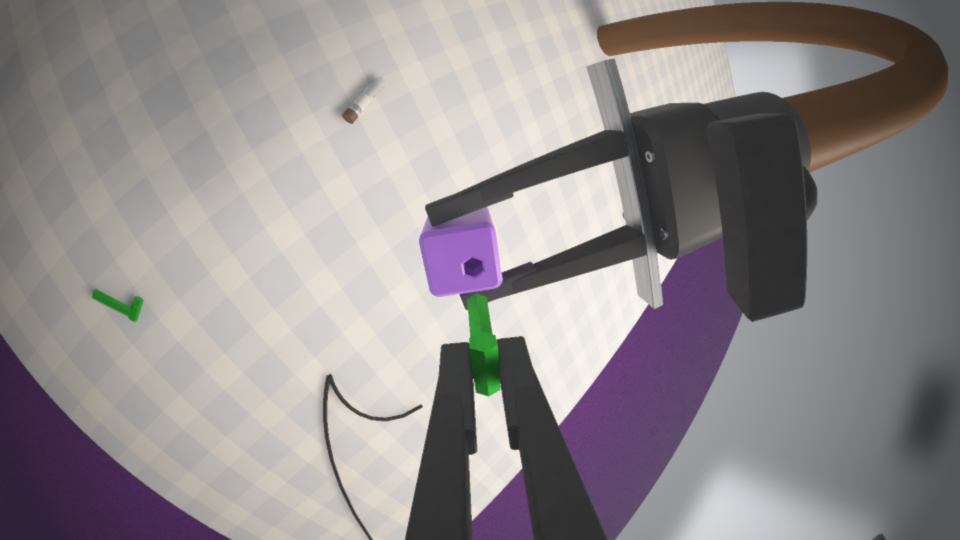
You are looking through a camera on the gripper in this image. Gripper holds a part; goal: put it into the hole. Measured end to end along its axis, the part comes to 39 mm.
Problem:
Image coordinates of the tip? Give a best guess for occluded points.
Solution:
(477, 302)

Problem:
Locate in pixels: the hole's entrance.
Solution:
(473, 268)

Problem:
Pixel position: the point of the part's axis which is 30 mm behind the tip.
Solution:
(484, 363)

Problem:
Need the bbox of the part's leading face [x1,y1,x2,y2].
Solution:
[468, 294, 485, 309]

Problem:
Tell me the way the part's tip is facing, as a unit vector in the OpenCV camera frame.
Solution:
[-0.07, -0.49, 0.87]

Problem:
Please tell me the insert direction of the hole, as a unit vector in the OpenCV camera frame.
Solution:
[-0.05, -0.37, 0.93]

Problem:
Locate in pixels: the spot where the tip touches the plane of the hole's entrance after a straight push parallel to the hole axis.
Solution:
(475, 278)

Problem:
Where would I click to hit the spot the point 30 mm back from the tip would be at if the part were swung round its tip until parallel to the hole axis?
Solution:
(481, 352)

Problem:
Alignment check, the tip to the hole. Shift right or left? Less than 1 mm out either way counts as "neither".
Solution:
neither

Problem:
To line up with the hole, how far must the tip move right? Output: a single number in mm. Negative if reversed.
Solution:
0

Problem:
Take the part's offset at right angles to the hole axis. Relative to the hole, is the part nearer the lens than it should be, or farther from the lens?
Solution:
Farther

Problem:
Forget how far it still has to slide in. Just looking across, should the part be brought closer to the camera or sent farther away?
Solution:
closer

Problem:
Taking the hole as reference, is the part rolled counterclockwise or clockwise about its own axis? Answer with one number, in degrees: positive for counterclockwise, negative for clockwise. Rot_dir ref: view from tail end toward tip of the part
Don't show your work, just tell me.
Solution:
-3.6

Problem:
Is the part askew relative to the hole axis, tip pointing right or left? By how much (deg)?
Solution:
Left, 1.0°

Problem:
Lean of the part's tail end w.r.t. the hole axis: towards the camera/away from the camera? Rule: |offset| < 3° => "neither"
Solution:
Away

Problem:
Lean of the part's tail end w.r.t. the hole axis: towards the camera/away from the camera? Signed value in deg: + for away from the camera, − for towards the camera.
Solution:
+7.6
